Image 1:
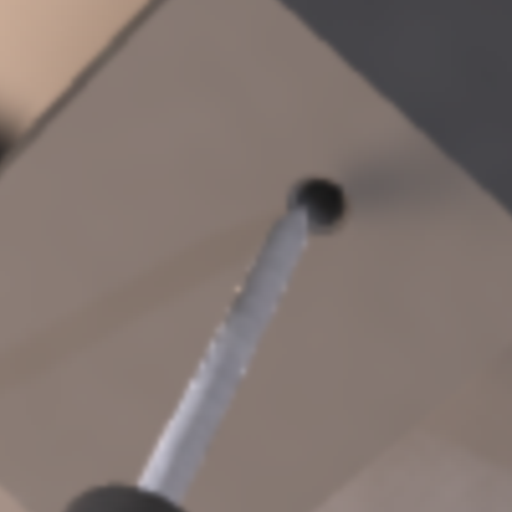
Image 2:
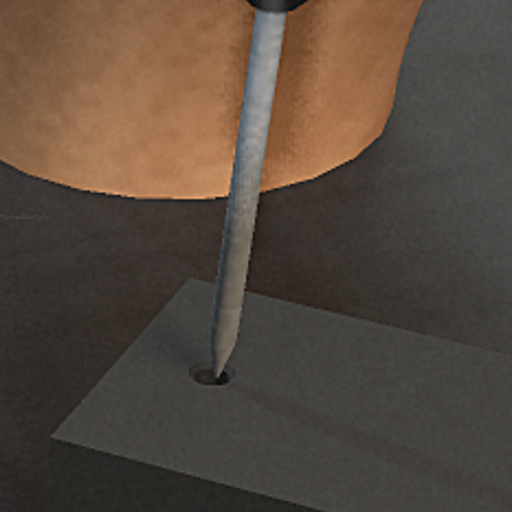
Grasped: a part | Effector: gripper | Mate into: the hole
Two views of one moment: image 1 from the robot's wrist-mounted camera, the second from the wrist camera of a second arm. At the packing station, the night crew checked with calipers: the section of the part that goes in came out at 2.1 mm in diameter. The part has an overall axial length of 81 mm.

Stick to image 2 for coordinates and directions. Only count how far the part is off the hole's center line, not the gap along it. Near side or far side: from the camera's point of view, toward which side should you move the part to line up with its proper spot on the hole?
Far side
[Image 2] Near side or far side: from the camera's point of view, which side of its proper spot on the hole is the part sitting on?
Near side
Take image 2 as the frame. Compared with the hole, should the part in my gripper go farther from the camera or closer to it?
It should go farther from the camera.
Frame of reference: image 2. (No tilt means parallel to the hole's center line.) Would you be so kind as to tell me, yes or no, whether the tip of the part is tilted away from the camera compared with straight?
No
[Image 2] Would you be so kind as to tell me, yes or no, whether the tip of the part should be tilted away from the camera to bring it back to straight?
Yes
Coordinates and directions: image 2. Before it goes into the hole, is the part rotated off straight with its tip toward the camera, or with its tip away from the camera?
It's rotated with its tip toward the camera.
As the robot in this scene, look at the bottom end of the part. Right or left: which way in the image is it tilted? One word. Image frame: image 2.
left
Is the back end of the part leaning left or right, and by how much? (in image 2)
Right, 4°
